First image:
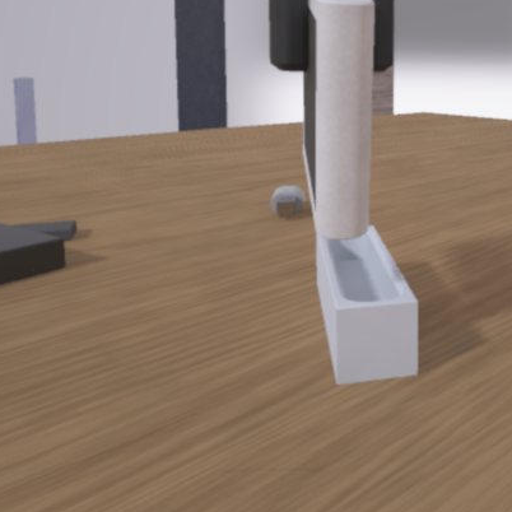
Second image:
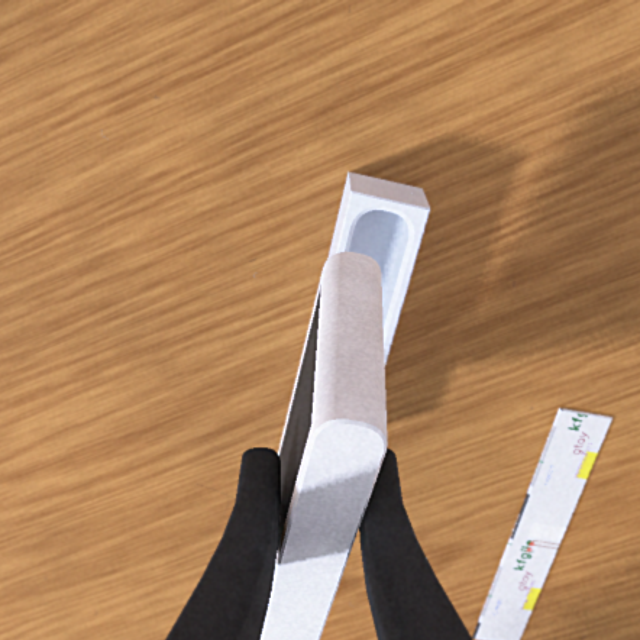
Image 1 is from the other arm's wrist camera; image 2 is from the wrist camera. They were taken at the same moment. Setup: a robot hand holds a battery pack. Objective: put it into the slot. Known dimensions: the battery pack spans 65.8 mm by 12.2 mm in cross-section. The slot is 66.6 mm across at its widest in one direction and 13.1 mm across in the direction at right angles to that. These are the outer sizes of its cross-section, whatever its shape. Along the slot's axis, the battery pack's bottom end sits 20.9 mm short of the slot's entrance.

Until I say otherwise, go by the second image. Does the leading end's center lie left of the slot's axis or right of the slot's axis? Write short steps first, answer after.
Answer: Leading end at [323, 377], slot at [353, 341]
Gap along the axis ≈ 20.9 mm
Pushed straight in, it lands at [323, 339]
Its miss has a component of 30.1 px left
Scale that way ≈ 4.01 px/mm
Offset = 30.1 / 4.01 = 7.5 mm
So: Left
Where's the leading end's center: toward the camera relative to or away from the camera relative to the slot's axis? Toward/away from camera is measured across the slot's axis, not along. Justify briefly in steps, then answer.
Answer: The second image: leading end at [323, 377], slot at [353, 341]
The first image: leading end at [331, 187], slot at [358, 258]
Let g be the gap along the axis, d the offset away from the second image's camera, and s the offset to the right in the second image
s ≈ -7.5 mm
In the second image it looks 7.5 mm out along the axis: 0.41 g + 0.91 d + 0.04 s = 7.5
In the first image it looks 19.4 mm out along the axis: 0.96 g - 0.27 d + 0.11 s = 19.4
Solving: g = 20.8 mm, d = -0.8 mm
So: Toward
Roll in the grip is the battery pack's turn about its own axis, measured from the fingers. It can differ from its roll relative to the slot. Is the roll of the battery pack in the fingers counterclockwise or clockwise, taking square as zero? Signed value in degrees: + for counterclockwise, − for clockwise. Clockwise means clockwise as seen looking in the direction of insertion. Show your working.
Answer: Across its leading end, its midline runs from [299, 372] to [347, 381]
Square in the fingers, that would run from [299, 376] to [348, 377]
So it's rolled about 12° clockwise
So: -12
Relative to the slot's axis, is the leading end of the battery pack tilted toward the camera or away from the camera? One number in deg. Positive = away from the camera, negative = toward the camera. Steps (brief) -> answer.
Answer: If it were straight, the battery pack would be seen about 27° from end-on
It's seen about 37° from end-on
Its tail end leans 37 - 27 = 10° away from the camera, so its leading end points toward the camera
So: -10
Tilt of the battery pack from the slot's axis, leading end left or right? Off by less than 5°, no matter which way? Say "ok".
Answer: ok
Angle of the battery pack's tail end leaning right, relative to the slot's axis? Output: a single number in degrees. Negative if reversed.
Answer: -3
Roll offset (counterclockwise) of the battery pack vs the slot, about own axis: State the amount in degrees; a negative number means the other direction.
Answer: 0
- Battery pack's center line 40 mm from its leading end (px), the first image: [333, 43]
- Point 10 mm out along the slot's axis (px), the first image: [358, 224]
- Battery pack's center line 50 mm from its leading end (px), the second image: [314, 540]
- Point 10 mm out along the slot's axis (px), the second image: [355, 358]
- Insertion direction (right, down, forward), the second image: [0.00, -0.50, 0.87]
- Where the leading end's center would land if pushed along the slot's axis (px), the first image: [332, 261]
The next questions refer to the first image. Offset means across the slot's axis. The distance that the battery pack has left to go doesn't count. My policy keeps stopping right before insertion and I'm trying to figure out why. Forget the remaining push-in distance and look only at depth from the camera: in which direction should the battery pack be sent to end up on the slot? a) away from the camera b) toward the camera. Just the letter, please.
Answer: a
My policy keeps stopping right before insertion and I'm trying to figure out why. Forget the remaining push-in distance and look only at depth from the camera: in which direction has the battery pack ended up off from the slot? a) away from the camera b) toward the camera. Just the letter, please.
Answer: b
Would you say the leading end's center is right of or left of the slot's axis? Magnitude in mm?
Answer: Left, 7.3 mm
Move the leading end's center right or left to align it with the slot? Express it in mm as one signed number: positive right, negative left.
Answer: 7.3
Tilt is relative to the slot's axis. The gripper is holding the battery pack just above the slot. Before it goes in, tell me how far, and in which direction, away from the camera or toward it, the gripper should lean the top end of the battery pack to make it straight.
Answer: 11 degrees, away from the camera
